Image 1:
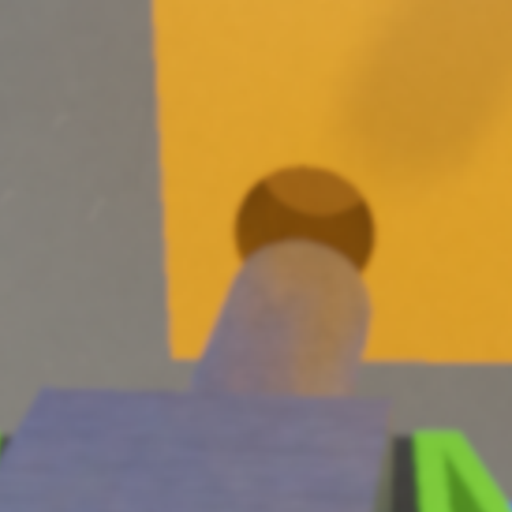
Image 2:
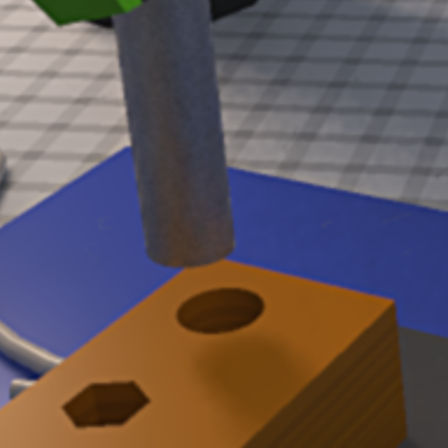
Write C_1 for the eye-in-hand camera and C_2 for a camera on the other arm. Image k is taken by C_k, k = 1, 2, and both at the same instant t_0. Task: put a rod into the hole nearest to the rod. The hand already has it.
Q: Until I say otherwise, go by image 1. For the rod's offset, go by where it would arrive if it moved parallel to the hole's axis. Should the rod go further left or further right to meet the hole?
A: left
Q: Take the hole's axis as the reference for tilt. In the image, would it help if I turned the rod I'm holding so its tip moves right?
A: No
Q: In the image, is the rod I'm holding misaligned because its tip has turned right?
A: Yes
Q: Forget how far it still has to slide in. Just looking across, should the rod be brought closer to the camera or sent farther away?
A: closer
